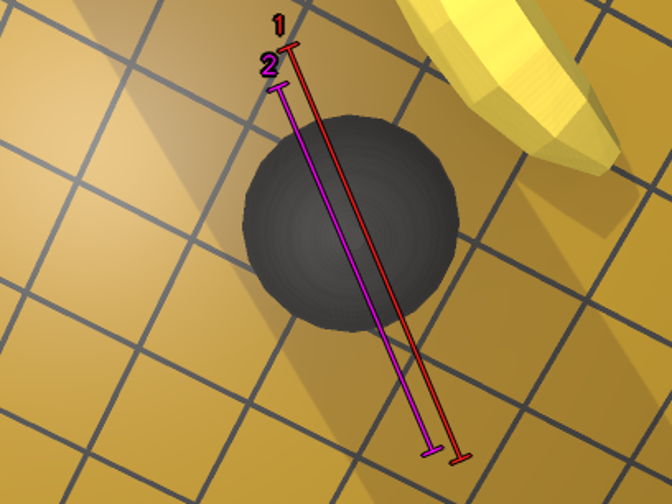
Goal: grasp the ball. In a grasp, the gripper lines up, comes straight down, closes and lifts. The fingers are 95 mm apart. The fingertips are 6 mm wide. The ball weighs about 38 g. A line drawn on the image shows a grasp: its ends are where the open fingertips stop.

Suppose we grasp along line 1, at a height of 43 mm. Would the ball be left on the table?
Yes.
